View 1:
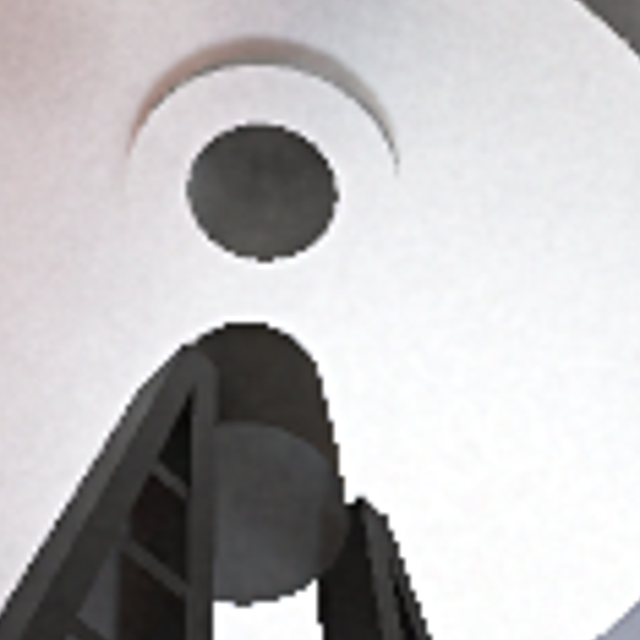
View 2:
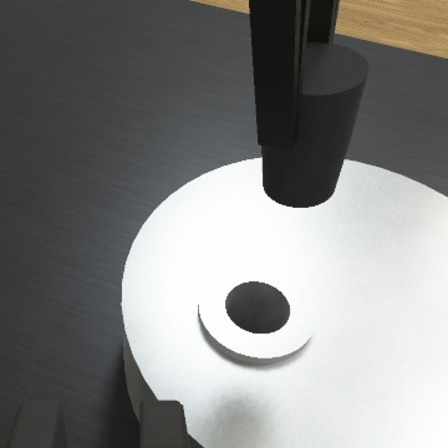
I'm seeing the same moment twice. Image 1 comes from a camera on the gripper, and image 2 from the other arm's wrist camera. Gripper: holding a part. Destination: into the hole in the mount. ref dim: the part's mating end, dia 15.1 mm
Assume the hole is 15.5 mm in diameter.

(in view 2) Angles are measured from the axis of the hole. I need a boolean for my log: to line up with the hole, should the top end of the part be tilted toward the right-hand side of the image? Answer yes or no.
yes
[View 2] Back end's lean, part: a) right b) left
b
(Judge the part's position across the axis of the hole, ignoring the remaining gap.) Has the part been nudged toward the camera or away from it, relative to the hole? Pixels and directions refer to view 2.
Away from it
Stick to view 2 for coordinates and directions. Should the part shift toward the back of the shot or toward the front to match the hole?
Toward the front
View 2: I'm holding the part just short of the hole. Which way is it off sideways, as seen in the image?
Right.
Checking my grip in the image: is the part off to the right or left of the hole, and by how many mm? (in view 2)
Right, 0.6 mm
